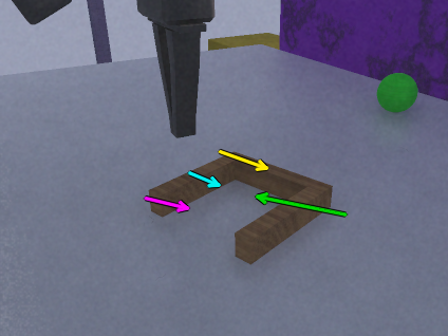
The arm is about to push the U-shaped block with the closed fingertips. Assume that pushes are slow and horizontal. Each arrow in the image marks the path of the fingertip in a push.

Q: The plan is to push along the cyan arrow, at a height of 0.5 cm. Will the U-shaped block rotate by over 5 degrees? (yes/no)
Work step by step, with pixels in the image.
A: The push goes from (189, 173) to (218, 185).
In the image, it goes mostly right.
The center of mass is at (250, 193). Projected to the push's height, it's at (250, 199).
The push's line passes through the center of mass.
Pushing right, through the center of mass, slides it with almost no turn.
Answer: no
